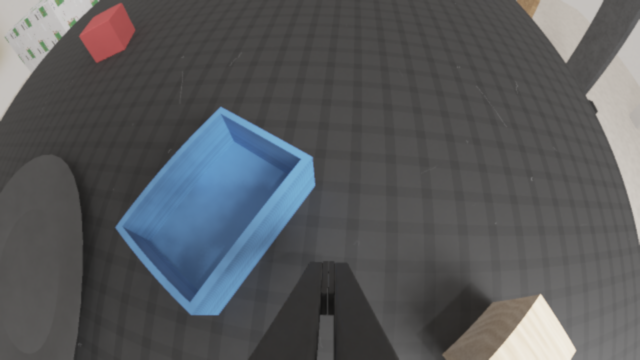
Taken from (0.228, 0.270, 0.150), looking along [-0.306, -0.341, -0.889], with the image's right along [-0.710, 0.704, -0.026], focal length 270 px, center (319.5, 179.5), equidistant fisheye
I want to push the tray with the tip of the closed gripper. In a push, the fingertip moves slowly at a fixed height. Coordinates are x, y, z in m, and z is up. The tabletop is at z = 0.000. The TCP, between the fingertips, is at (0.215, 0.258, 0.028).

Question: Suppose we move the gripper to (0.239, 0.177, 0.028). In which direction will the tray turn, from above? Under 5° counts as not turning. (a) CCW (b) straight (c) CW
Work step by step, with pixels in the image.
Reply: The push goes from (328, 271) to (192, 188).
In the image, it goes mostly left.
The center of mass is at (217, 209). Projected to the push's height, it's at (206, 199).
The push's line passes through the center of mass.
Pushing left, through the center of mass, slides it with almost no turn.
Answer: b
